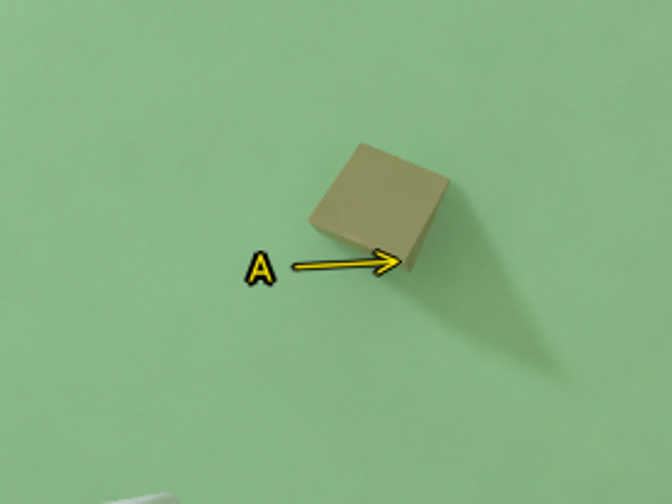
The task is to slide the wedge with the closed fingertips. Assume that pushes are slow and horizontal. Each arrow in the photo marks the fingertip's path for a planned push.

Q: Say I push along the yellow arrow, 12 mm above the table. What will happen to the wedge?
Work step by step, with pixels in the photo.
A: The push goes from [295, 267] to [396, 261].
In the photo, it goes mostly right.
The center of mass is at [377, 215].
The push's line passes below the center of mass.
Pushing right, below the center of mass, turns it counterclockwise.
Answer: It slides, and turns counterclockwise by about 20° (seen from above).
